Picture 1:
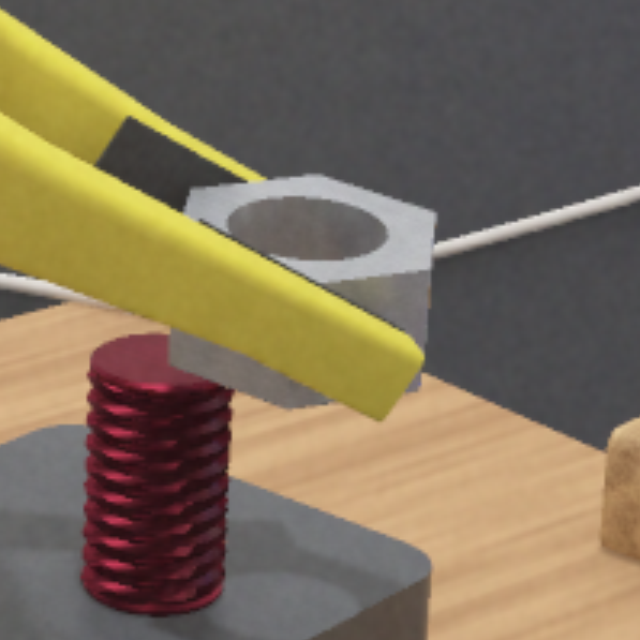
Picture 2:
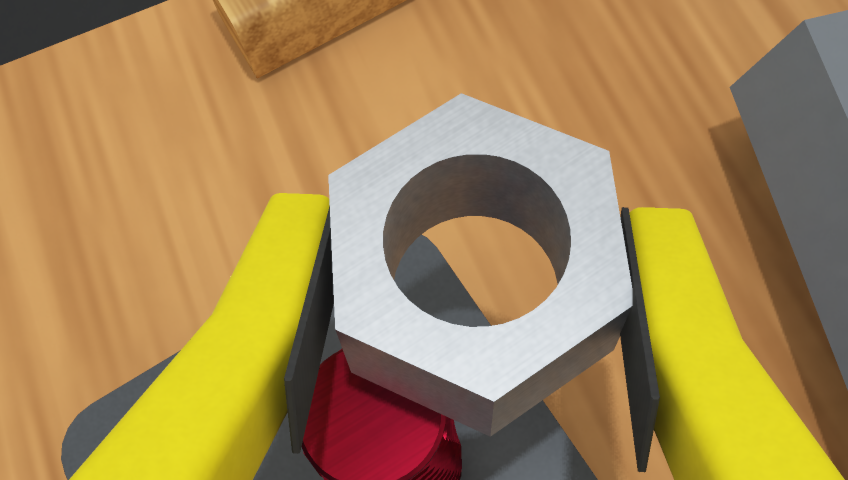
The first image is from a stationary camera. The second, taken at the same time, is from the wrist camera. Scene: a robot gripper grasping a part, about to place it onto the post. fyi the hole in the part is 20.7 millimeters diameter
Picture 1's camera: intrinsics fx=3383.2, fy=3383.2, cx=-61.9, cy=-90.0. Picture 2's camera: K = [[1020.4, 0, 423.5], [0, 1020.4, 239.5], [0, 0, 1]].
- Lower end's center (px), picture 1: [299, 348]
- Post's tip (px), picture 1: [161, 358]
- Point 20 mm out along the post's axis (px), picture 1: [167, 216]
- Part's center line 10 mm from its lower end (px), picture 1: [303, 278]
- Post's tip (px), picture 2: [369, 413]
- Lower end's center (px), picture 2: [475, 291]
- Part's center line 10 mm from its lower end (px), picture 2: [475, 261]
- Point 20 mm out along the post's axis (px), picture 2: [343, 367]
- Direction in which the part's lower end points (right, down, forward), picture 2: [0.04, 0.39, 0.92]
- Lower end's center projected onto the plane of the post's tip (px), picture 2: [477, 306]
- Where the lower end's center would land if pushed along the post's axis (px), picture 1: [296, 389]
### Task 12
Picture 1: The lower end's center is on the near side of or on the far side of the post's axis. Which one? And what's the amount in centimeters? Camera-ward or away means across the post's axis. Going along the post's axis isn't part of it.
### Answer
0.8 cm to the near side
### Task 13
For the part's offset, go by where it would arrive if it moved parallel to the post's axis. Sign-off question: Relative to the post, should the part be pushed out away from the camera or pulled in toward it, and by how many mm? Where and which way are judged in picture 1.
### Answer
Out away from the camera, 8 mm
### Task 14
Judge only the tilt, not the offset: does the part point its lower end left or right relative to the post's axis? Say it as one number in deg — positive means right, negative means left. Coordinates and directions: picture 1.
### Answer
-0.7
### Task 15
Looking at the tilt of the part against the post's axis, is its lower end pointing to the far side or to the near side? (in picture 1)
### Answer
Far side
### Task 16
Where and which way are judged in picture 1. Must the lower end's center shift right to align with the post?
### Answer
No
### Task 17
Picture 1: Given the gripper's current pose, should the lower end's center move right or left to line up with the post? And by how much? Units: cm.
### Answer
1.8 cm left
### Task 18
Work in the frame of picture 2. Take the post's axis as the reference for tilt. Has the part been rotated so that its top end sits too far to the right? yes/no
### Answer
yes
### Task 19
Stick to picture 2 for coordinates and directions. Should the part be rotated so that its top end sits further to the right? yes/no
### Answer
no
